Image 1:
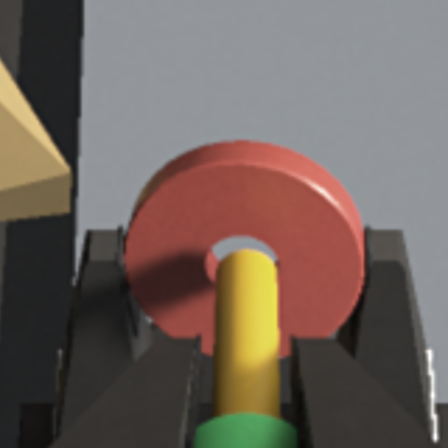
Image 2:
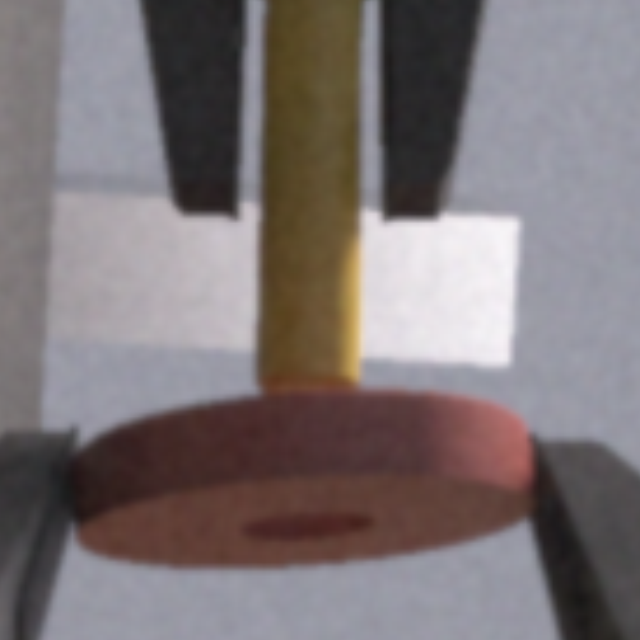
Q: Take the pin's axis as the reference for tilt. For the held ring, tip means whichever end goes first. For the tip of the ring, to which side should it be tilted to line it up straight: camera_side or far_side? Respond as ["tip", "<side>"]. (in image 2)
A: ["tip", "camera_side"]

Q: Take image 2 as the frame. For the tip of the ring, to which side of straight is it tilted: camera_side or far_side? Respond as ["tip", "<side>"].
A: ["tip", "far_side"]

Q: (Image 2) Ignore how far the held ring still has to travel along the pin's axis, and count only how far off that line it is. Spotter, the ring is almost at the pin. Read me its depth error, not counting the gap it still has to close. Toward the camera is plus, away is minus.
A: +3 mm

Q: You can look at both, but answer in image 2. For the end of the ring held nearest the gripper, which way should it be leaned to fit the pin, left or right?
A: left

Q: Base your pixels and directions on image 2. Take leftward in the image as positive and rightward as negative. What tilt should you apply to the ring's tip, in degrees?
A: -5°
